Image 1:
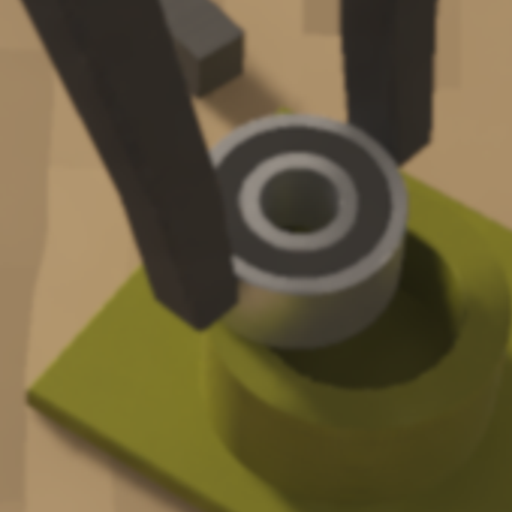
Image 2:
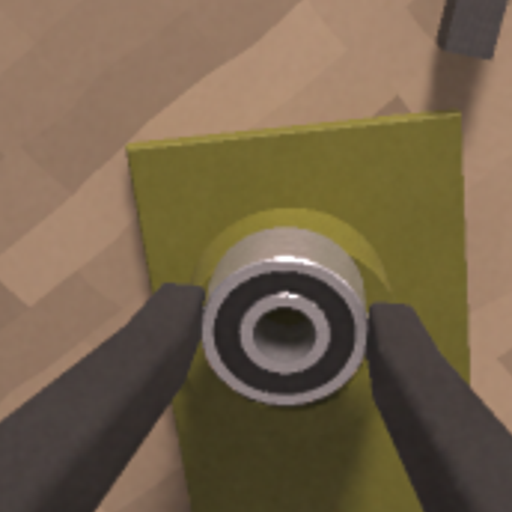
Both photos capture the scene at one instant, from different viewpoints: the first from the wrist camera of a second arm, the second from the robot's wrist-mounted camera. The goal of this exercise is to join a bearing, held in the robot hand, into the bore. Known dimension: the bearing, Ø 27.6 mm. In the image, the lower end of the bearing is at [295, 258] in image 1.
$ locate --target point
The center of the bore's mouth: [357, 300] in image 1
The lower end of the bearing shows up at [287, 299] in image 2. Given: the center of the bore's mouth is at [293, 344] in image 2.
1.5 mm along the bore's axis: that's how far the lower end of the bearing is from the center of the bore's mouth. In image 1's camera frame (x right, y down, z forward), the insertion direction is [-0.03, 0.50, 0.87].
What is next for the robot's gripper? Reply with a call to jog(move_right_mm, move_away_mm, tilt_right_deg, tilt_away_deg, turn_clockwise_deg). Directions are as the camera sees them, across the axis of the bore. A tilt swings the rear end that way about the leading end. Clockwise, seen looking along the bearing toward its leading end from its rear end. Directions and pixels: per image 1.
jog(8.8, -4.6, 0, 4, 0)
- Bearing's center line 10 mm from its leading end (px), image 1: [298, 214]
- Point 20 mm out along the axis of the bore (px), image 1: [370, 202]
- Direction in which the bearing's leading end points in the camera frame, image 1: [-0.02, 0.44, 0.90]
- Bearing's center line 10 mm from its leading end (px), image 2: [285, 326]
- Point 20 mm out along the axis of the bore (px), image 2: [297, 401]
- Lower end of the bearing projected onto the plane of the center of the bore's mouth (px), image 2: [286, 295]
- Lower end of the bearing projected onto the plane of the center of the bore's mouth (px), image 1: [294, 265]
